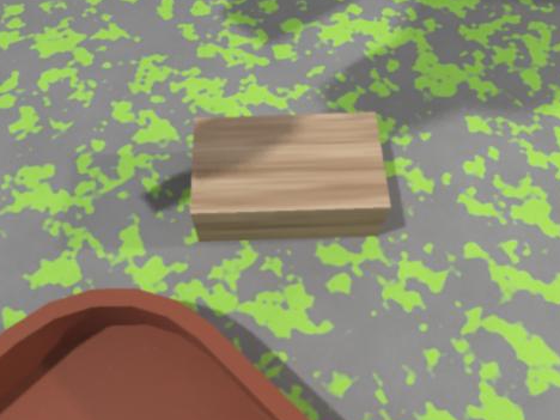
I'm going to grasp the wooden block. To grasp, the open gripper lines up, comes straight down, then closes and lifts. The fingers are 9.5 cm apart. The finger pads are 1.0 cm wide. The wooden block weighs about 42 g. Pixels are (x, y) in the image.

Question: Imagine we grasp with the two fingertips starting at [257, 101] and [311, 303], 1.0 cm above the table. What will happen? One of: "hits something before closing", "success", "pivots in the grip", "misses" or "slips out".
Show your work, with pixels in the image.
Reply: Way in: clear.
The fingers overlap it by 1.3 cm from their tips.
Width at the pads: 4.5 cm
Once gripped, the pads press on it about 10° from head-on.
Weight: about 42 g
Center of mass: [286, 177], 0.3 cm horizontally from the middle of where it's gripped
The pads can hold that.
Answer: success
